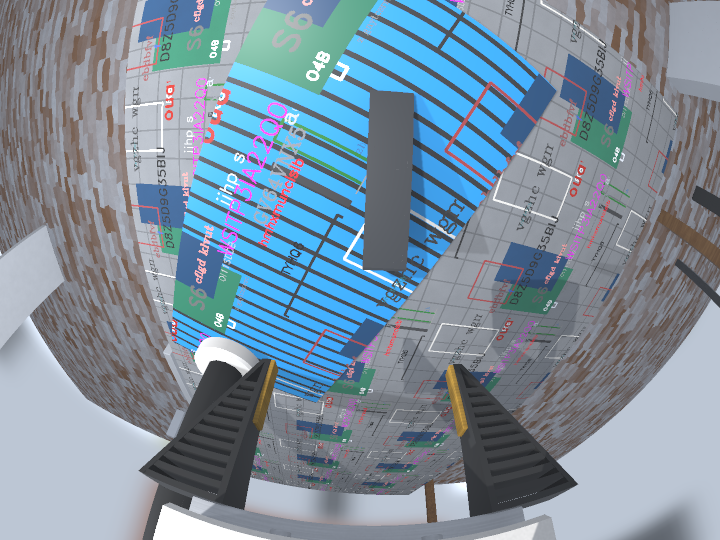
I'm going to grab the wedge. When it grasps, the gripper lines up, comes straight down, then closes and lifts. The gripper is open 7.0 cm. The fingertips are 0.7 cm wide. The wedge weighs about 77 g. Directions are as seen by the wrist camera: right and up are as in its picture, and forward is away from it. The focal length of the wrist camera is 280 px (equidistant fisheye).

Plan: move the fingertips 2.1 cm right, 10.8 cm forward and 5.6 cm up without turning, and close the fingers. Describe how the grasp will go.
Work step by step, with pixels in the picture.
Open fingertips: [342, 248] and [432, 250]
Their height above the table: 1.6 cm
Way in: clear.
The fingers overlap it by 2.8 cm from their tips.
Width at the pads: 2.9 cm
Once gripped, the pads press on it head-on.
Weight: about 77 g
Center of mass: [386, 198], 4.1 cm horizontally from the middle of where it's gripped
The pads can hold that.
Answer: It's held firmly, and lifts cleanly.

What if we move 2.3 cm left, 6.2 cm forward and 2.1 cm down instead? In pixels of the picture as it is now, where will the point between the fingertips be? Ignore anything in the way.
[325, 366]

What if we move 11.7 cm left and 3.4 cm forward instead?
[170, 335]

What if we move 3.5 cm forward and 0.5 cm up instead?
[361, 338]

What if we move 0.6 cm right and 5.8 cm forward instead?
[371, 336]
